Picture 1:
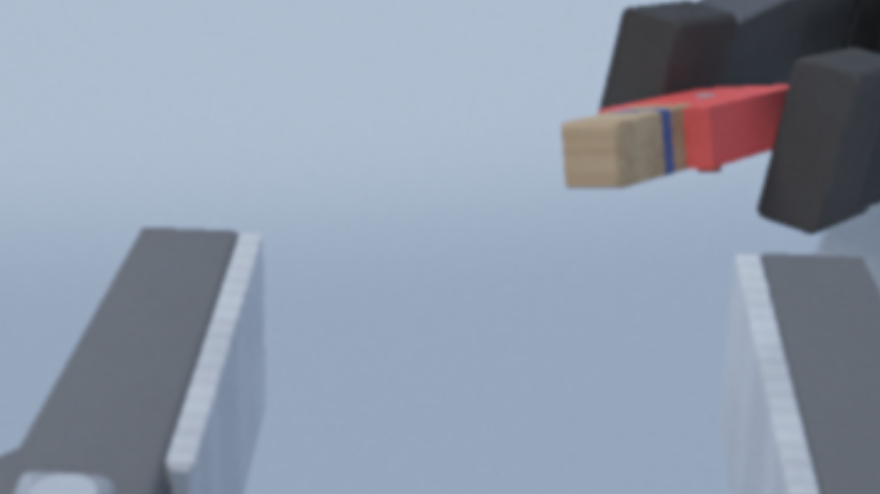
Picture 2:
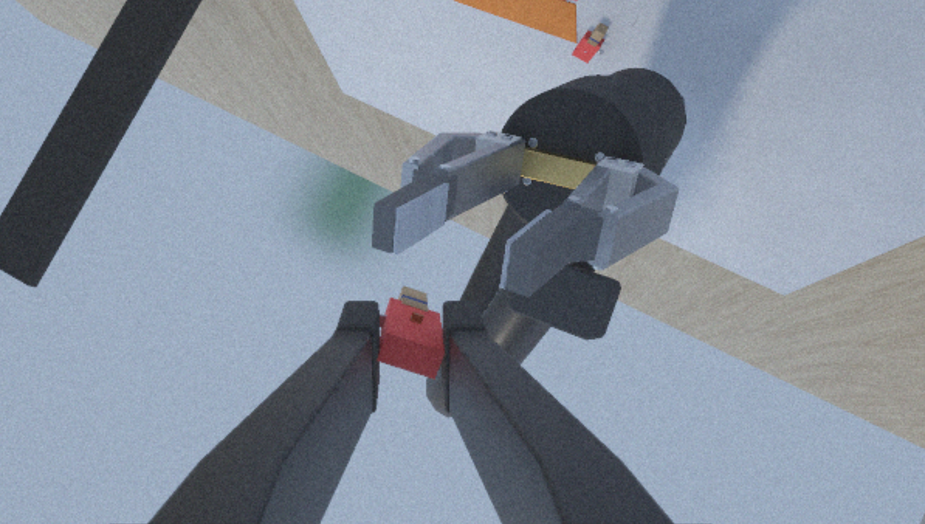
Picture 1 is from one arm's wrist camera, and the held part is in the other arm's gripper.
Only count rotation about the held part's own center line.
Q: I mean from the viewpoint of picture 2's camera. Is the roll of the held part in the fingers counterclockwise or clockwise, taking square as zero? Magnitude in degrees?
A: 18.9° clockwise
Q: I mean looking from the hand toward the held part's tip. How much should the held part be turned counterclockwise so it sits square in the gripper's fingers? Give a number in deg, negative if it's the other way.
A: 18.9
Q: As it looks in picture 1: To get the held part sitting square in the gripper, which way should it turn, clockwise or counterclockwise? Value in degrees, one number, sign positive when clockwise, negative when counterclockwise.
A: 18.9
